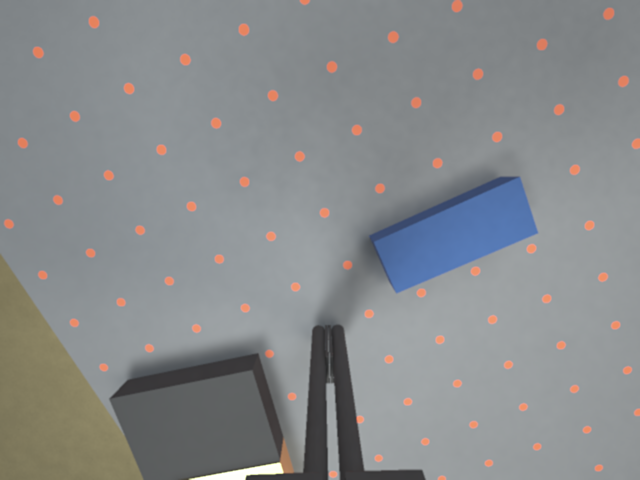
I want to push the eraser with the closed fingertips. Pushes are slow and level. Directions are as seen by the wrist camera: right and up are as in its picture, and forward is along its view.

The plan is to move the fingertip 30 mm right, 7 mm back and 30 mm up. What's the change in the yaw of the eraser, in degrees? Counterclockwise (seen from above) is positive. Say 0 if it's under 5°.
0

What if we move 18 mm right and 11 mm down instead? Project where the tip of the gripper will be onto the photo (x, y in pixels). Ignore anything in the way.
(370, 361)

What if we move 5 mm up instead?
(328, 324)
